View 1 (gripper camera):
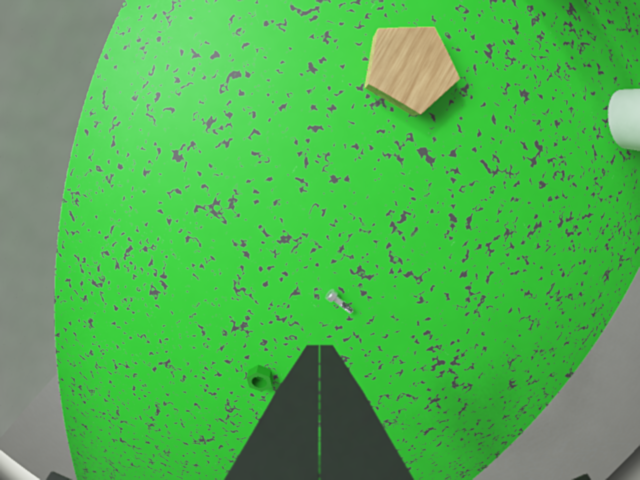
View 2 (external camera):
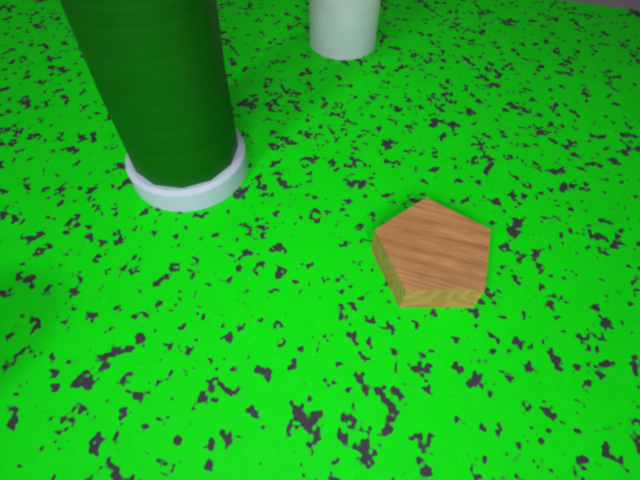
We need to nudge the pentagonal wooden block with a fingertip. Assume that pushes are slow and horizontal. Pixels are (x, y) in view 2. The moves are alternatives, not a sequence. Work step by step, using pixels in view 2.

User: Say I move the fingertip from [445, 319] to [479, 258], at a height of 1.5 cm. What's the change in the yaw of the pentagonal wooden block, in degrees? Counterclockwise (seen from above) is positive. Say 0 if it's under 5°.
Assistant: Center of mass: [431, 255]
Looking along the push, its line passes 2.7 cm right of the center of mass.
Pushing on the right turns it counterclockwise.
Answer: 39

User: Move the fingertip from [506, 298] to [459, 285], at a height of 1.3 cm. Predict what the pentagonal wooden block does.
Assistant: Center of mass: [431, 255]
Looking along the push, its line passes 1.8 cm left of the center of mass.
Pushing on the left turns it clockwise.
Answer: It slides, and turns clockwise by about 20° (seen from above).

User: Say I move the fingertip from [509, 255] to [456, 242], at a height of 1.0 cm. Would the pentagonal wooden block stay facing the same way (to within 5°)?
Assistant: Center of mass: [431, 255]
Looking along the push, its line passes 1.7 cm right of the center of mass.
Pushing on the right turns it counterclockwise.
Answer: No.

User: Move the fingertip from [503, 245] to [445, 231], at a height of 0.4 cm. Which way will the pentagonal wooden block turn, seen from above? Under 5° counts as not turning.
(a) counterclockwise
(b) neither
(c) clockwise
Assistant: Center of mass: [431, 255]
Looking along the push, its line passes 2.8 cm right of the center of mass.
Pushing on the right turns it counterclockwise.
Answer: a

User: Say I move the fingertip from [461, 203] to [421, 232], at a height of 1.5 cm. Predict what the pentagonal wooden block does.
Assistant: Center of mass: [431, 255]
Looking along the push, its line passes 1.6 cm right of the center of mass.
Pushing on the right turns it counterclockwise.
Answer: It slides, and turns counterclockwise by about 30° (seen from above).

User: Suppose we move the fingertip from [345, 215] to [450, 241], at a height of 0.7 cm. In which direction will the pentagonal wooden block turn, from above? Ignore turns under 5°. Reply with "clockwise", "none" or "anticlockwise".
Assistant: Center of mass: [431, 255]
Looking along the push, its line passes 1.9 cm left of the center of mass.
Pushing on the left turns it clockwise.
Answer: clockwise

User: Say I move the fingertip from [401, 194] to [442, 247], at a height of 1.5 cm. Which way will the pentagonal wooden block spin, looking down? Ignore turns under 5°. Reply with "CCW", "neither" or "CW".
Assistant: Center of mass: [431, 255]
Looking along the push, its line passes 0.8 cm left of the center of mass.
Pushing on the left turns it clockwise.
Answer: CW

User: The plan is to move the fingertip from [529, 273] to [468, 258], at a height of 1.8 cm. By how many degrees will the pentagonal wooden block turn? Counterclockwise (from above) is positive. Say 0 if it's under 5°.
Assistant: Center of mass: [431, 255]
The line of the push goes through the center of mass.
That leaves almost no lever to turn it.
Answer: 0
